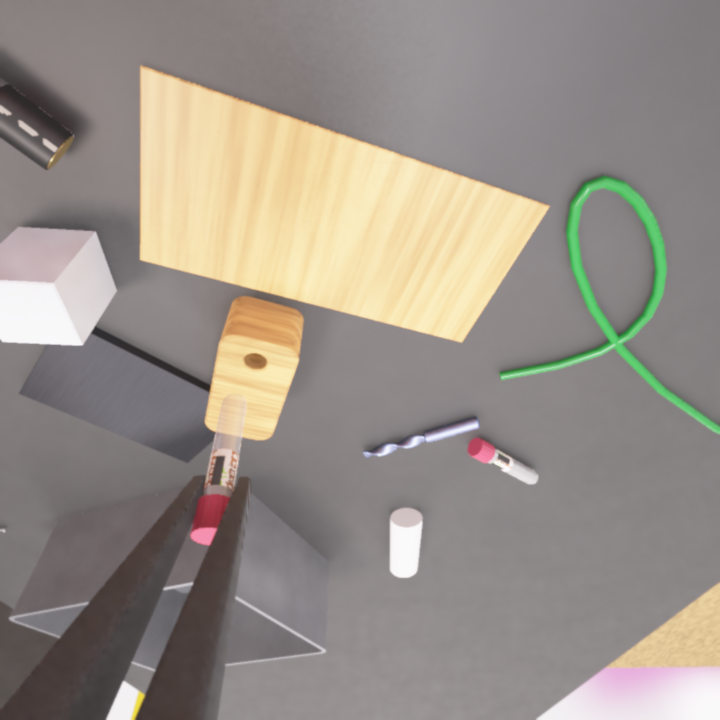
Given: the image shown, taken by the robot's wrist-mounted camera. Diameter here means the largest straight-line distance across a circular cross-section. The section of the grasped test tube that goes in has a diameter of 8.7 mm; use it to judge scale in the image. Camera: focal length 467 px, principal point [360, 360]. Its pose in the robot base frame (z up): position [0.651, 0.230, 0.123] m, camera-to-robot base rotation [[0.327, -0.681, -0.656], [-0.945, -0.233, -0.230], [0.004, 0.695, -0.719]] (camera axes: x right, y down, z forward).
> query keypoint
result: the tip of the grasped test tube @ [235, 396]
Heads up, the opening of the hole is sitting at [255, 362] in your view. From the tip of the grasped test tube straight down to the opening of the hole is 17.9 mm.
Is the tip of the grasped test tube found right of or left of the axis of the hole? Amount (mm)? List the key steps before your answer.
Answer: Tip at [235, 396], hole at [255, 362]
Gap along the axis ≈ 17.9 mm
Pushed straight in, it lands at [244, 362]
Its miss has a component of 10.5 px left
Scale that way ≈ 2.59 px/mm
Offset = 10.5 / 2.59 = 4.1 mm
So: Left, 4.1 mm
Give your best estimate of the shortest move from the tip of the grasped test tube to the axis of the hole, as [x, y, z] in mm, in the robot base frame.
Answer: [1.4, -4.0, 0.0]
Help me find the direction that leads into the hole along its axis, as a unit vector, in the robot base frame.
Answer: [0.00, 0.00, -1.00]
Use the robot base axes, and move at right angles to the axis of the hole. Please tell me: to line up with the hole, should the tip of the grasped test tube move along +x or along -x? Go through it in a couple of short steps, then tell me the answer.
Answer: Move right ≈ 4.1 mm, along [0.01, -1.00, 0.00]
Move farther from the camera ≈ -1.4 mm, along [-1.00, -0.01, 0.00]
x: 4.1 × 0.01 + -1.4 × -1.0 = 1.4 mm
So: +x
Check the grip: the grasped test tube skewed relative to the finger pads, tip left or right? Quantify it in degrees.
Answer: Left, 3 degrees
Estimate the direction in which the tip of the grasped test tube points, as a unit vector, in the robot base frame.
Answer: [-0.01, 0.05, -1.00]
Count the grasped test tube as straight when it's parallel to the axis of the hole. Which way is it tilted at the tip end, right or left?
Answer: left
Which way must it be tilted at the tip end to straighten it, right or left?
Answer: right
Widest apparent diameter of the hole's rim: 24 px
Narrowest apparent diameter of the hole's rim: 16 px
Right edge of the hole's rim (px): [266, 365]
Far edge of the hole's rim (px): [253, 370]
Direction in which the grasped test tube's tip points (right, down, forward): [-0.05, -0.70, 0.72]
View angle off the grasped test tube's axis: 49 degrees
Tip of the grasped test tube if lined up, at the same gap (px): [247, 396]
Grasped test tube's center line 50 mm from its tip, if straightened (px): [203, 525]
